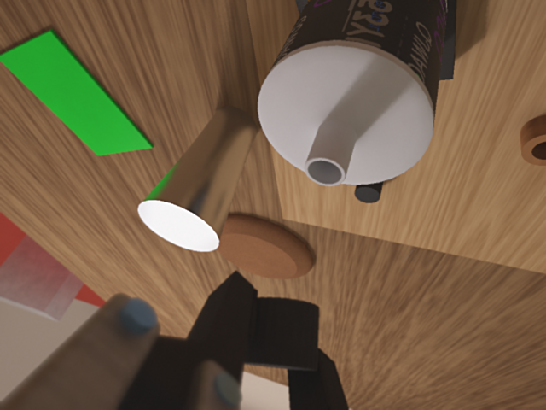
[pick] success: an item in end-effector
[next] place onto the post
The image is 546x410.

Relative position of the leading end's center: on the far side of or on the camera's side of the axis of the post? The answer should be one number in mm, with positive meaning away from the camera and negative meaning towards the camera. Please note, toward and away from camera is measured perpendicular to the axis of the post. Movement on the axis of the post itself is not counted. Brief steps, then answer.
Leading end at [282, 305], post at [324, 172]
Gap along the axis ≈ 46.1 mm
Pushed straight on, it lands at [325, 171]
Its miss has a component of 2.0 px towards the camera
Scale that way ≈ 2.02 px/mm
Offset = 2.0 / 2.02 = 1.0 mm
Final answer: -1.0
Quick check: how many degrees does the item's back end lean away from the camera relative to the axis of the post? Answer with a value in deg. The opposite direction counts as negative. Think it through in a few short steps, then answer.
Leading end at [282, 305]
10 mm back along its center line: [279, 347]
If it were straight, that would be at [269, 344]
The difference has a component of 1.3 px away from the camera
At about 0.99 px/mm, that's 1.3 / 0.99 = 1.3 mm
Its back end leans asin(1.3 / 10) = 7° that way, so its leading end points towards the camera
Final answer: 7
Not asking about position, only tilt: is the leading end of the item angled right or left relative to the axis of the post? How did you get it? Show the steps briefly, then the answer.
Leading end at [282, 305]
10 mm back along its center line: [279, 347]
If it were straight, that would be at [269, 344]
The difference has a component of 10.0 px right
At about 4.21 px/mm, that's 10.0 / 4.21 = 2.4 mm
Its back end leans asin(2.4 / 10) = 14° that way, so its leading end points left
Final answer: Left
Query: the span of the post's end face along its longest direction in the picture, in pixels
43 px
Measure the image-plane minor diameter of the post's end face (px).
27 px
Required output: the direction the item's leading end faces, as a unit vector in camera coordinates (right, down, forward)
[0.09, -0.90, 0.43]
